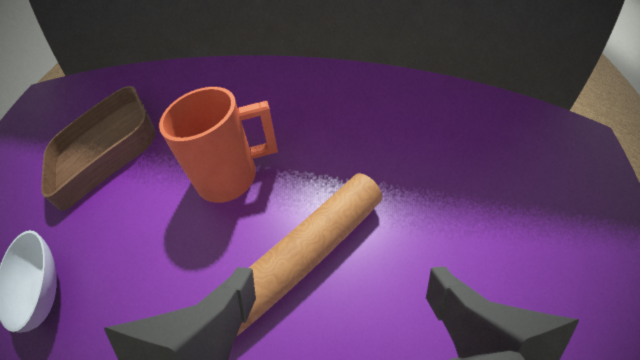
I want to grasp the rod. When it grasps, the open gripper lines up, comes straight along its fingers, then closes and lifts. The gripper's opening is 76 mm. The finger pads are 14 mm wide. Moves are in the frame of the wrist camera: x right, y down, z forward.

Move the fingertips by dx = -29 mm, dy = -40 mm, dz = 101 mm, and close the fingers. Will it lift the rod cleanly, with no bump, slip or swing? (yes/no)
no

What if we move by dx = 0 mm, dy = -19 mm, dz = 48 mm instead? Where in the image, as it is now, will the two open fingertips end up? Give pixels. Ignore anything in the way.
(272, 224) and (400, 224)

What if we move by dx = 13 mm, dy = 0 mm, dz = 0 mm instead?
(284, 285) and (453, 280)

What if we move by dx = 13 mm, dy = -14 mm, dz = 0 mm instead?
(283, 254) and (456, 250)

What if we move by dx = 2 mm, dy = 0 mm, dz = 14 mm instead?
(265, 274) and (421, 273)

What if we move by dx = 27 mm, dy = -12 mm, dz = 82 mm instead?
(317, 226) and (420, 225)

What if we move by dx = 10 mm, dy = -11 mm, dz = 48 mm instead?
(289, 238) and (415, 237)

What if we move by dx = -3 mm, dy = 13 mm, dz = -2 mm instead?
(249, 312) and (420, 312)

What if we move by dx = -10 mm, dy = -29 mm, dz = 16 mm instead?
(240, 213) and (400, 214)
